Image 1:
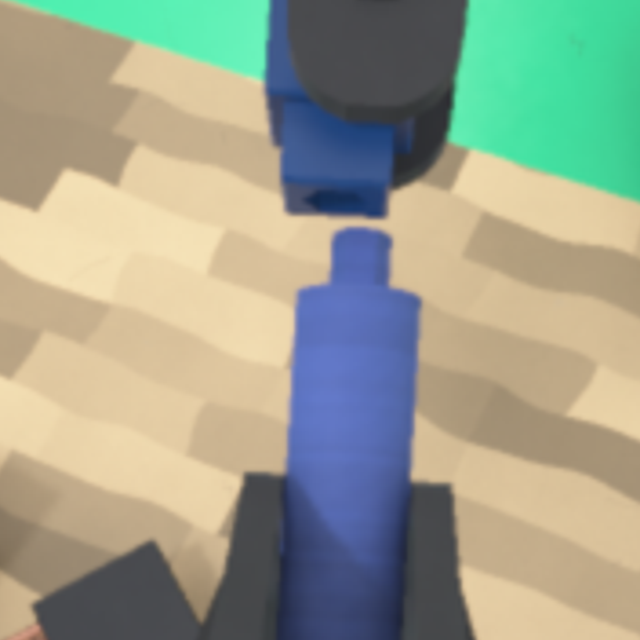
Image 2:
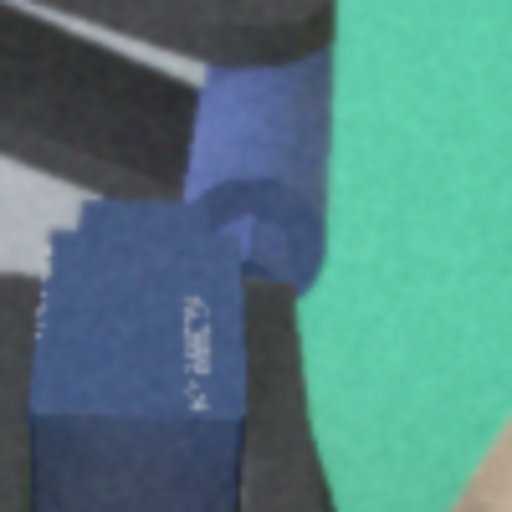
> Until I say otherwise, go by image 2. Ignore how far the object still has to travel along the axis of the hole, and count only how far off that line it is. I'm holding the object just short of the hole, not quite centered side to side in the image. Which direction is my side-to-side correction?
Leftward.
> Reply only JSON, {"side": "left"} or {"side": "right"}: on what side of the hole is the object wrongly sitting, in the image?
{"side": "right"}
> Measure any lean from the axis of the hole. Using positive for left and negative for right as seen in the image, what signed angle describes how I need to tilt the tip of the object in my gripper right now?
-4°
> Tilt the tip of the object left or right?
Right
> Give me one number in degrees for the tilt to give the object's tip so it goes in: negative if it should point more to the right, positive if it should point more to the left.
-4°
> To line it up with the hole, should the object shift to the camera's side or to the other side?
the camera's side
